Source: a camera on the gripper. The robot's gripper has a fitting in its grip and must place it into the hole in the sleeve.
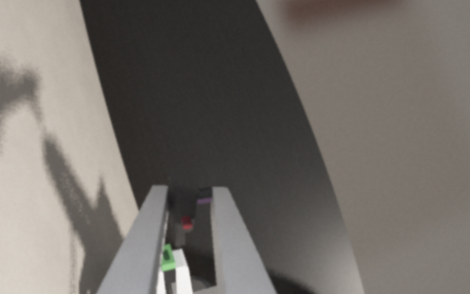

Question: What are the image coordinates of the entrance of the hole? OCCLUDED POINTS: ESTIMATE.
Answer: [165, 254]
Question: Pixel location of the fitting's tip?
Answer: [177, 244]
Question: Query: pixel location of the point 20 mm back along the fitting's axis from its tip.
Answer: [180, 215]
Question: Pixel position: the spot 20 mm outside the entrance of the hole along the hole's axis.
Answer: [164, 231]
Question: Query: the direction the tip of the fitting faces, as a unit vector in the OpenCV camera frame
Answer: [-0.10, 0.72, 0.69]
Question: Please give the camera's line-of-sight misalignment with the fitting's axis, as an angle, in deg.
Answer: 31
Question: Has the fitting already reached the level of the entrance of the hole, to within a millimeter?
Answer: no
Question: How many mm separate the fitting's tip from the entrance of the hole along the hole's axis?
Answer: 7.4 mm
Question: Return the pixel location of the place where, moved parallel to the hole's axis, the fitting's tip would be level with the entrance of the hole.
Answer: [177, 252]
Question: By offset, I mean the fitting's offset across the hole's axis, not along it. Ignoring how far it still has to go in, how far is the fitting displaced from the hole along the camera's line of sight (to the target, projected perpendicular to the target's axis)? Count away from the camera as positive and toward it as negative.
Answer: +1.0 mm
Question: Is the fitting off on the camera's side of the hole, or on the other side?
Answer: the other side
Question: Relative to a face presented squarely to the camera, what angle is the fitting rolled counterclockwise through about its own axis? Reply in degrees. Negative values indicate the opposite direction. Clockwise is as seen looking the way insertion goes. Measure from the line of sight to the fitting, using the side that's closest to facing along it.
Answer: 18
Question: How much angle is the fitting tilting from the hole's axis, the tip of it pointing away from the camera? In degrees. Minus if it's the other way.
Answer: -3
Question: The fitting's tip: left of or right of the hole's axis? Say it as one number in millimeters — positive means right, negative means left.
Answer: 5.0
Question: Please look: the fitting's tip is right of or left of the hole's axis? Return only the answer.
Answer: right
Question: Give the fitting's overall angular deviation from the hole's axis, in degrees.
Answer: 4
